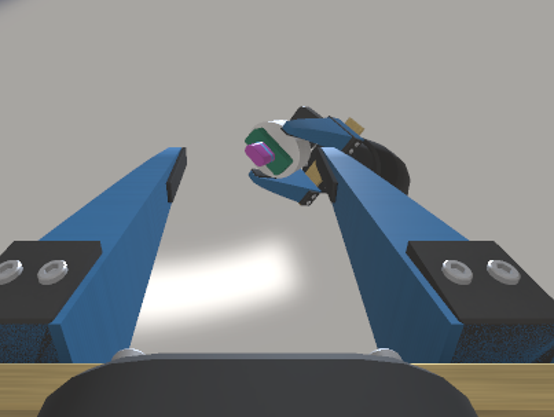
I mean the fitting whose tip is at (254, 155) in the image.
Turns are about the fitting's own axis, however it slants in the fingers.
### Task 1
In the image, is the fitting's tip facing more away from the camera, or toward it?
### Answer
toward
